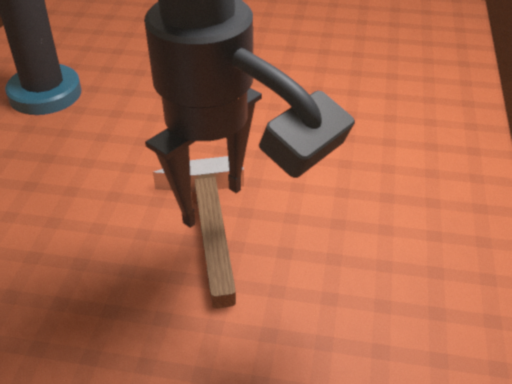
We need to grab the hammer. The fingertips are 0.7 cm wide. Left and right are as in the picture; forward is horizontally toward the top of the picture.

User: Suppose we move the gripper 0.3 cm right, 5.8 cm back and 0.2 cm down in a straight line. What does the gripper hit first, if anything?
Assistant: Nothing
